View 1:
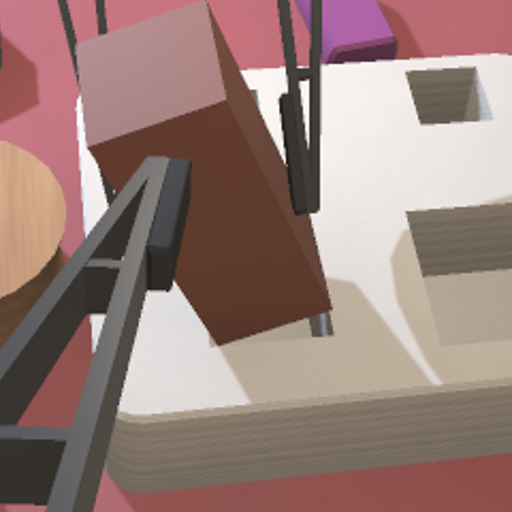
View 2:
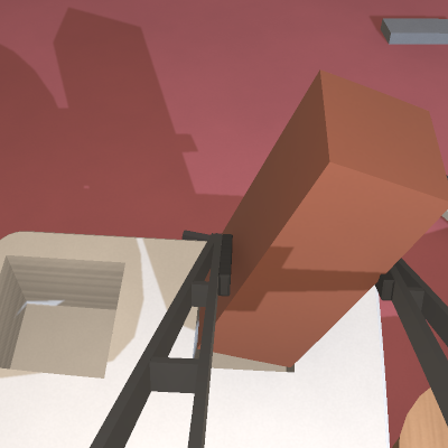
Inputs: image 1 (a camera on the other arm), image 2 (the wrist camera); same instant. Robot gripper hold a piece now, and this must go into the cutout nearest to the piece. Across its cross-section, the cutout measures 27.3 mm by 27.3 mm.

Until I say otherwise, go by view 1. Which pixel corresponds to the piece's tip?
(265, 279)

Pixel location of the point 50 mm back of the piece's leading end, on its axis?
(188, 143)

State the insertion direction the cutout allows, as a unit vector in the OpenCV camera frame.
[-0.06, 0.65, 0.76]

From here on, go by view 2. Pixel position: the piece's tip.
(245, 315)

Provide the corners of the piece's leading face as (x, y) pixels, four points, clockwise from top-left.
(202, 265), (289, 286), (290, 367), (196, 348)

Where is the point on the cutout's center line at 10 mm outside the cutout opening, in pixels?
(246, 306)

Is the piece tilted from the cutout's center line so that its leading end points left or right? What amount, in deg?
Left, 20°

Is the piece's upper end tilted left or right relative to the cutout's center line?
Right

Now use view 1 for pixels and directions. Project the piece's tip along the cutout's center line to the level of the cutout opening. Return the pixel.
(264, 292)

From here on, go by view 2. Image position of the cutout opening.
(245, 325)

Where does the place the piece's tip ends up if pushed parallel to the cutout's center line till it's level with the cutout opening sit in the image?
(245, 324)

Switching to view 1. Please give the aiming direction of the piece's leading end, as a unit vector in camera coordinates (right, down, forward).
[0.28, 0.58, 0.77]

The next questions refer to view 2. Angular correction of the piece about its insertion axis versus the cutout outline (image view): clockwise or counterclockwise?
clockwise

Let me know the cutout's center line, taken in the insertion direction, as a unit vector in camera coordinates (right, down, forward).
[-0.03, 0.62, 0.79]

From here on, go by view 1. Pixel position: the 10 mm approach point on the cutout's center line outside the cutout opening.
(265, 263)

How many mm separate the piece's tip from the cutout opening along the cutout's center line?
4.7 mm

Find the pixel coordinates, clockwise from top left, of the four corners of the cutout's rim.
(196, 247), (314, 237), (334, 335), (210, 347)

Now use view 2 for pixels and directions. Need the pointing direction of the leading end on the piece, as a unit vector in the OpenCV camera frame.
[-0.37, 0.57, 0.74]

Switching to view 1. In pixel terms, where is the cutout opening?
(263, 290)
